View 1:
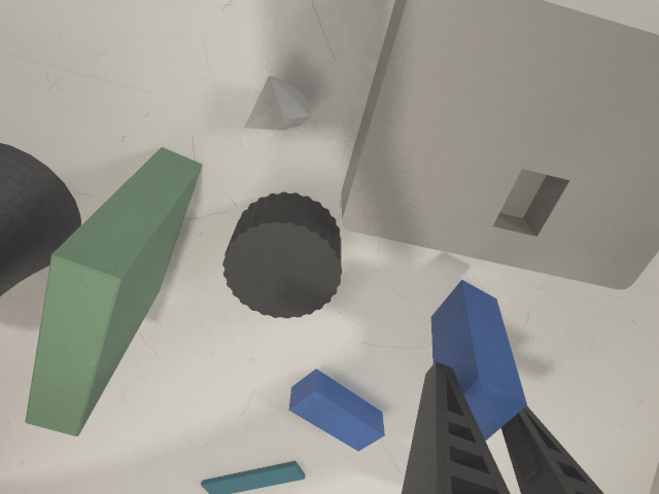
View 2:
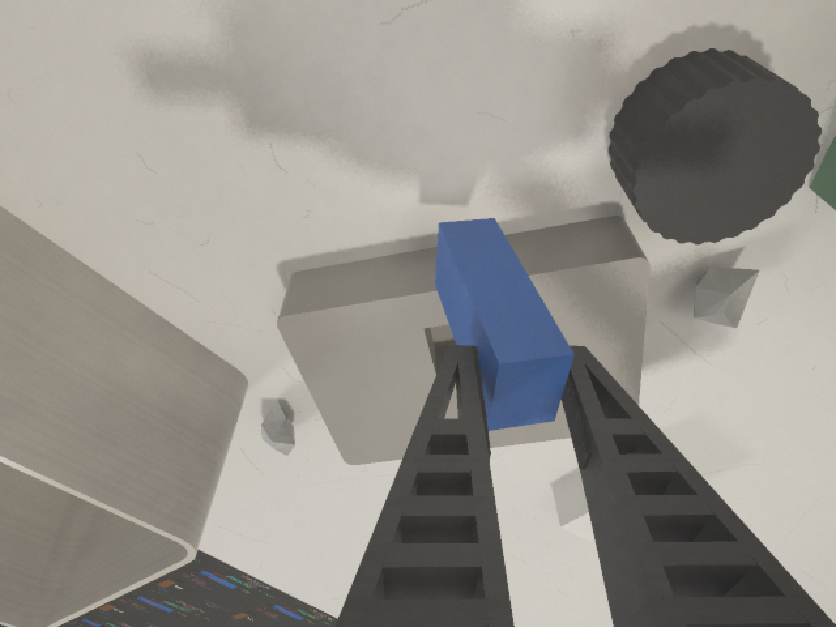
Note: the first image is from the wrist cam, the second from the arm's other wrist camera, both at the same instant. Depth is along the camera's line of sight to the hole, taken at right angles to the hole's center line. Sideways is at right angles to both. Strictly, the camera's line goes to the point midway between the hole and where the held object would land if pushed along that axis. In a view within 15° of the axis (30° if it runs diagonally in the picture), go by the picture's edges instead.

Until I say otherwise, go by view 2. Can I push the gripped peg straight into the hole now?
No. Swing the gripped peg's tail end 11° left, pivoting on its leading end. Turn it 13° counterclockwise, as seen from its tail end. Shift the gripped peg 5.2 mm left and 43.4 mm to the far side. Then guide it straight in.

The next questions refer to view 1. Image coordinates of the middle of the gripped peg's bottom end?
(463, 308)

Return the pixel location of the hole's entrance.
(530, 204)

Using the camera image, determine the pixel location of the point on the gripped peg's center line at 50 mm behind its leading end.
(479, 411)

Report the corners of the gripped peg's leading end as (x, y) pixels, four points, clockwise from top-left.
(461, 279), (496, 298), (464, 334), (430, 316)

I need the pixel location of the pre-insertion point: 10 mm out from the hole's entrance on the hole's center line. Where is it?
(541, 218)

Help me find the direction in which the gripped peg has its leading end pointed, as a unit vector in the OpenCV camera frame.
[0.18, -0.44, 0.88]

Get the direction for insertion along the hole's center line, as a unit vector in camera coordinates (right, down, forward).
[0.01, -0.53, 0.85]

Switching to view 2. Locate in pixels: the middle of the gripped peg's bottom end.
(463, 252)

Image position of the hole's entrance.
(455, 349)

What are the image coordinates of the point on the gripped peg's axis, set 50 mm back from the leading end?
(527, 391)

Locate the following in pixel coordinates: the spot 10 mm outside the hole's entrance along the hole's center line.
(457, 370)

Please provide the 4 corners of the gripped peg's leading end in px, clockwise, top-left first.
(438, 222), (494, 217), (486, 280), (434, 285)

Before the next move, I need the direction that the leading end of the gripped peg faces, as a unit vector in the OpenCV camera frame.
[-0.19, -0.64, 0.74]

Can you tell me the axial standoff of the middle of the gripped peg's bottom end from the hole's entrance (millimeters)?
8.1 mm

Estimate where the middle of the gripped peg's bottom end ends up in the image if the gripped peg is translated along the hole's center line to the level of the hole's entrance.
(461, 236)

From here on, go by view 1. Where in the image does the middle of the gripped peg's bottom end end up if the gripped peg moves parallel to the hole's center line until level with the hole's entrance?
(457, 294)
